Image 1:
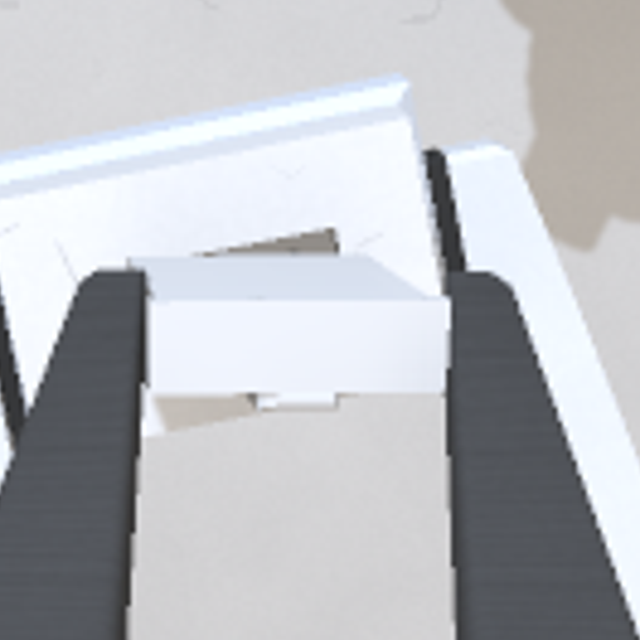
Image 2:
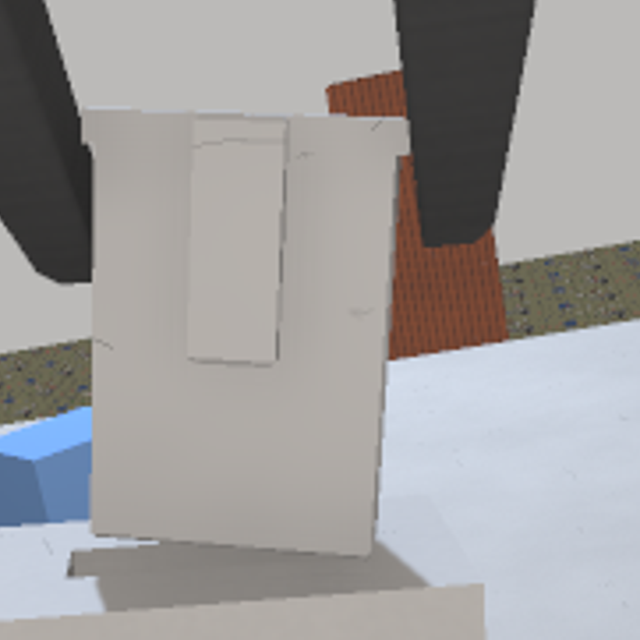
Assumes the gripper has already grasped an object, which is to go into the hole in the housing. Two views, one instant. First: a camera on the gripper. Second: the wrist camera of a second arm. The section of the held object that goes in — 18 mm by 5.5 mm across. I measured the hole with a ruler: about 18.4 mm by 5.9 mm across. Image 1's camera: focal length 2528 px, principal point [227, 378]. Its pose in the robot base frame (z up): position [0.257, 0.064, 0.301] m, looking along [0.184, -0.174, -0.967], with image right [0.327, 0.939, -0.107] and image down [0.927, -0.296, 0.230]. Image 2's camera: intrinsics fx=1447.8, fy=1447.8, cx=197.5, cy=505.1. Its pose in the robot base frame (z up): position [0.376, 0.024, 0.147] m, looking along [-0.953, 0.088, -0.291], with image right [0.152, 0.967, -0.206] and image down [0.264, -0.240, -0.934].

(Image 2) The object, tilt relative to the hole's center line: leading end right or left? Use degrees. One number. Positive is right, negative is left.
-6

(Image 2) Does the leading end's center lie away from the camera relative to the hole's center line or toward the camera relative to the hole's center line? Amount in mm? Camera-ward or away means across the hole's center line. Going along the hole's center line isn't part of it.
0 mm

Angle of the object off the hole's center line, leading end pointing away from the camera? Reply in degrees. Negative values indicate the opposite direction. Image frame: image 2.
0

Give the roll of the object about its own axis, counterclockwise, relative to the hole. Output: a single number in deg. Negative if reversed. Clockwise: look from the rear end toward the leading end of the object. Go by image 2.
-12

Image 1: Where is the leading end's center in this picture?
[247, 291]

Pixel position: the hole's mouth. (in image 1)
[222, 289]

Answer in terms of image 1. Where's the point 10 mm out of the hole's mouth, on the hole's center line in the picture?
[224, 310]

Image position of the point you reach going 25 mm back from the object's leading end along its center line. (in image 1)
[296, 343]

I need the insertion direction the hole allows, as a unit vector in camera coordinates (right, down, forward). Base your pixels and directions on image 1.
[-0.02, -0.19, 0.98]

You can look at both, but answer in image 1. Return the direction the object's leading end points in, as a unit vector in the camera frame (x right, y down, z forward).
[-0.12, -0.17, 0.98]

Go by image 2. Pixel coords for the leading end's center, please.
[234, 536]

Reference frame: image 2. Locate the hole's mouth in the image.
[208, 553]

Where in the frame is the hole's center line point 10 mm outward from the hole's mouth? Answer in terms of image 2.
[196, 404]

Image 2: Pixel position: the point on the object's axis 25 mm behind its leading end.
[249, 142]

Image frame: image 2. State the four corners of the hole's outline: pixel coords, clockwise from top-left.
[71, 550], [343, 529], [353, 556], [65, 578]

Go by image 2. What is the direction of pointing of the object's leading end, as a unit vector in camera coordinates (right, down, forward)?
[-0.03, 0.96, 0.28]

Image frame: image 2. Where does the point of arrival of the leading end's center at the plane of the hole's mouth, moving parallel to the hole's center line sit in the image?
[236, 552]

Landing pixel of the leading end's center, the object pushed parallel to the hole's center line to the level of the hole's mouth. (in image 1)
[246, 289]

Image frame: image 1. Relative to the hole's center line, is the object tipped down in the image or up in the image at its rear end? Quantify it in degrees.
up, 1°
